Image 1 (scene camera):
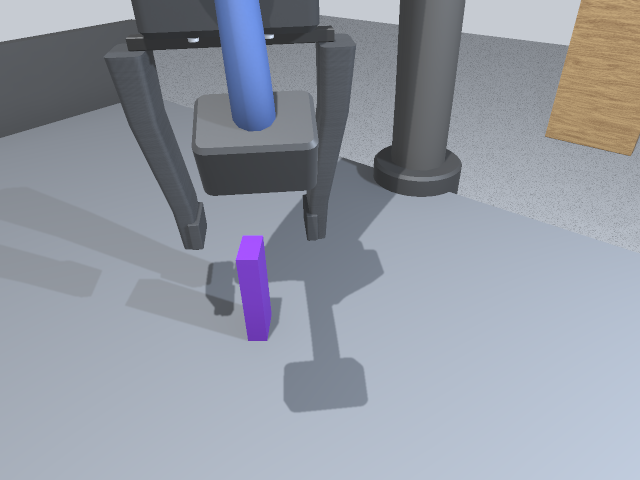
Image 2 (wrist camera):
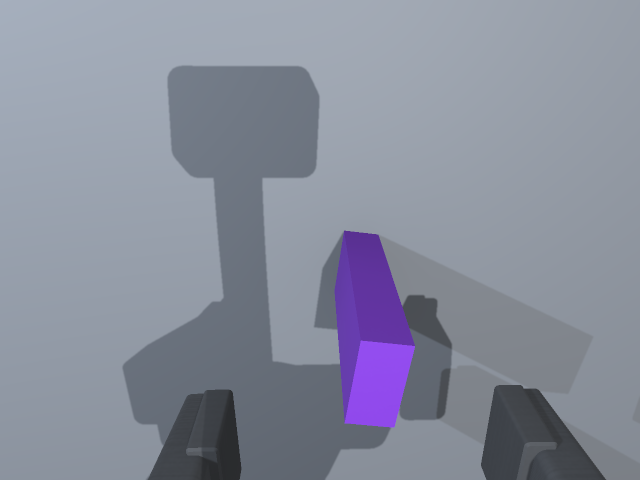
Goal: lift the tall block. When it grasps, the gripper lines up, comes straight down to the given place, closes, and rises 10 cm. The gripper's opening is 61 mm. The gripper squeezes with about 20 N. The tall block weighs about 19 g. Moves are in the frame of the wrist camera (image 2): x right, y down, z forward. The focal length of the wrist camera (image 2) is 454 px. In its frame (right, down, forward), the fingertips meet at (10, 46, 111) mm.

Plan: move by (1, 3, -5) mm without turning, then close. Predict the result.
The fingers miss it, and close on air.

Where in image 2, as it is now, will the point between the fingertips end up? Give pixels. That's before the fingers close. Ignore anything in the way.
(369, 449)

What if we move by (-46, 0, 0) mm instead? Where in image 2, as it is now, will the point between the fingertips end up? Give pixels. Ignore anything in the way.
(174, 428)

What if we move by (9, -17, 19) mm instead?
(387, 342)
